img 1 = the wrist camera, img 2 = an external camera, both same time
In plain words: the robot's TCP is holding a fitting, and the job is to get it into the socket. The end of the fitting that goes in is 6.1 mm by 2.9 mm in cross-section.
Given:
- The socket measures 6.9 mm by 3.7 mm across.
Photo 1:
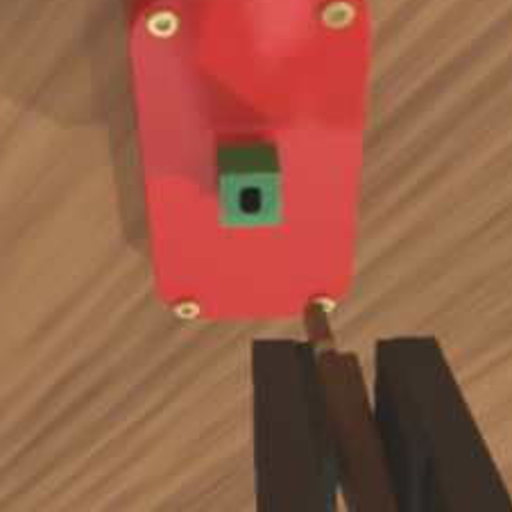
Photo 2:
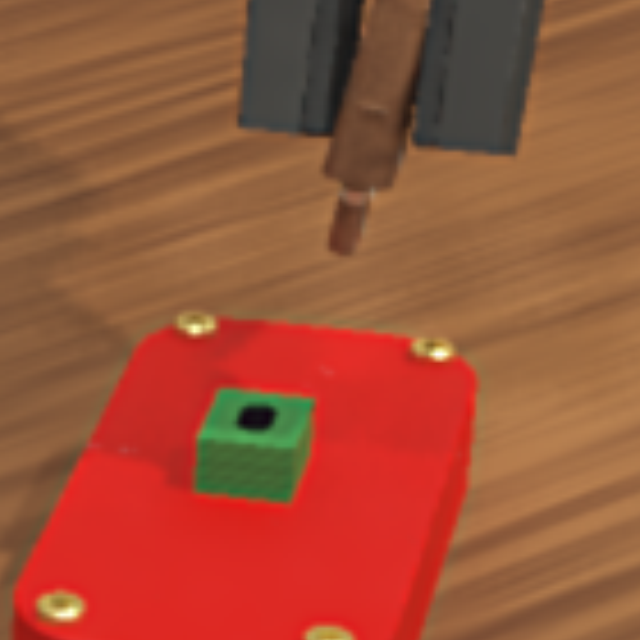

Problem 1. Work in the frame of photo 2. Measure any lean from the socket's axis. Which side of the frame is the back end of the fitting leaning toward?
Right

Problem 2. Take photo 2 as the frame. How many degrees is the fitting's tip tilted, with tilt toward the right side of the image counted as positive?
-8°

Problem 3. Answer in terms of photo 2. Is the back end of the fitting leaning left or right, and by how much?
Right, 8°

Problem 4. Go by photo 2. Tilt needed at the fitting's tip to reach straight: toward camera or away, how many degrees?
Toward, 7°

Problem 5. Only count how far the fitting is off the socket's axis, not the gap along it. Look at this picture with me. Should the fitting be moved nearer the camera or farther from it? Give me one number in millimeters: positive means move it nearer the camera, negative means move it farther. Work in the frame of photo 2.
-1 mm

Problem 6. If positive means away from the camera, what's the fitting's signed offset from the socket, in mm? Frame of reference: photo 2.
-1 mm

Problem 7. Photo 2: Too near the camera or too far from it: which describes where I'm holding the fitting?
Too near the camera.

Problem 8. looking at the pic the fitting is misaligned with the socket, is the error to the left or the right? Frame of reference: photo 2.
to the right

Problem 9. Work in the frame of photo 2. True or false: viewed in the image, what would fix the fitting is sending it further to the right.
False
